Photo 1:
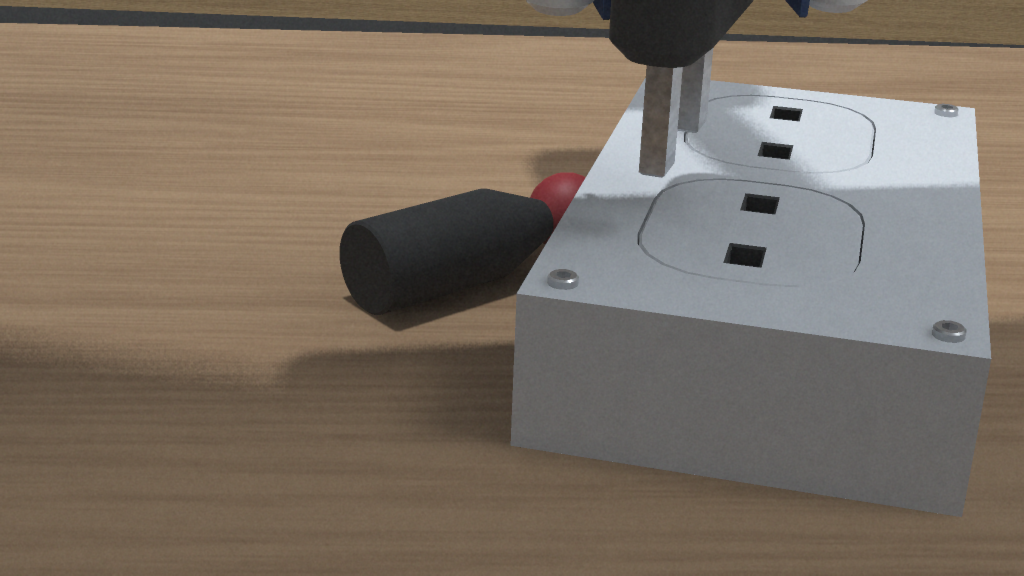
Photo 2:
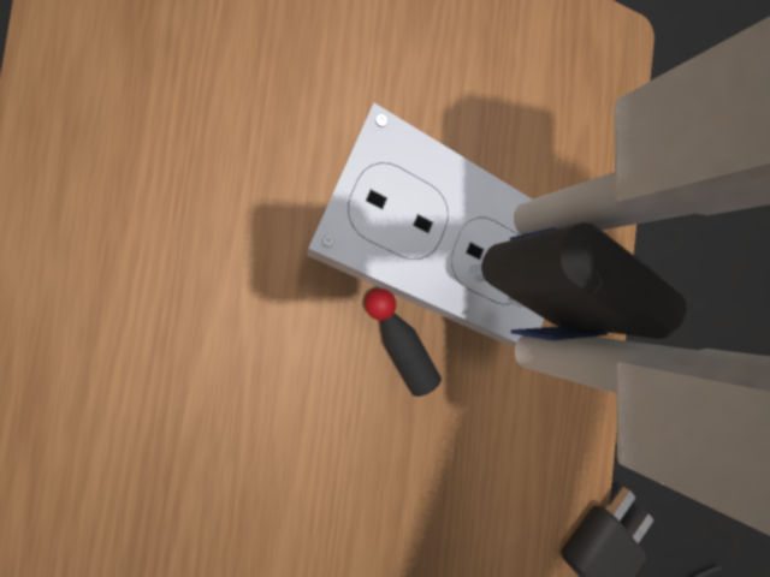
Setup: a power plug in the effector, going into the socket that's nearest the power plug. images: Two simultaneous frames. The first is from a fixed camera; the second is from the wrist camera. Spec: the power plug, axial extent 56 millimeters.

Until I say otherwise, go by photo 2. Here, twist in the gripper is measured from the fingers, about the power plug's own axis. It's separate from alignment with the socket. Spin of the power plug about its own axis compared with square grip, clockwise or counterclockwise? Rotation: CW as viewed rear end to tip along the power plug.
Clockwise
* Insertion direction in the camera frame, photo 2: [-0.27, 0.00, 0.96]

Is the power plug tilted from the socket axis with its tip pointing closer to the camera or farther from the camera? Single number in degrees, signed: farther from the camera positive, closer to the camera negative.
0
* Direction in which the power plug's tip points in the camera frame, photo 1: [-0.04, 0.91, 0.42]
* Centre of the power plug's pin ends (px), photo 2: (494, 286)
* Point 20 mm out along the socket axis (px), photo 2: (525, 256)
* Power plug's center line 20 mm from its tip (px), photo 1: (684, 23)

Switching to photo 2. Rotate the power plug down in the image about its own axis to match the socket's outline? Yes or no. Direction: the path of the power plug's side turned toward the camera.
Yes

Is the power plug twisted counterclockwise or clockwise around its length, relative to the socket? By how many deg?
Clockwise, 5 degrees

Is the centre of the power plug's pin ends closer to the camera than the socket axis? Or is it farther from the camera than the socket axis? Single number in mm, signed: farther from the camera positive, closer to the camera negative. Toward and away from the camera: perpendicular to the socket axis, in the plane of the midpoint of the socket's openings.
-8.9

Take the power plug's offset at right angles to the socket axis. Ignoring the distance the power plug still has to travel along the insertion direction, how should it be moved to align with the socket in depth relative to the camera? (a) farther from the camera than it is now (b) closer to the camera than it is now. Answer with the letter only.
a
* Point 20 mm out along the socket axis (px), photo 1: (766, 106)
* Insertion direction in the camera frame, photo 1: [-0.04, 0.91, 0.42]
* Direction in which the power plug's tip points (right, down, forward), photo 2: [-0.27, 0.00, 0.96]
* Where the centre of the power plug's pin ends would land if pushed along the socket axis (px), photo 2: (479, 287)
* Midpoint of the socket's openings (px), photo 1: (753, 228)
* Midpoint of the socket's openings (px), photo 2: (494, 261)
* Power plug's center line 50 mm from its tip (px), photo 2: (612, 283)

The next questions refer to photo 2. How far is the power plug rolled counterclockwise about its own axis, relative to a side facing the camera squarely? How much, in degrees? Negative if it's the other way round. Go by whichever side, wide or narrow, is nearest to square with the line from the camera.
-30
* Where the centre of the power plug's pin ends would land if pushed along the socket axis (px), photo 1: (668, 211)
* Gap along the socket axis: 10.9 mm
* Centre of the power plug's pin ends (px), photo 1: (674, 147)
